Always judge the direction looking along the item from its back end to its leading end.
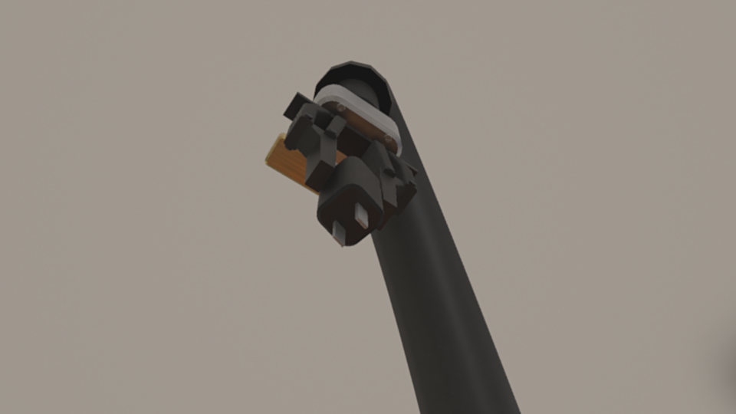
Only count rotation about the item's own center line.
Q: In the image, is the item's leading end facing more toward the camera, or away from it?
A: Toward
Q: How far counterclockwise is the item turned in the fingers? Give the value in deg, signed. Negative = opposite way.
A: 15
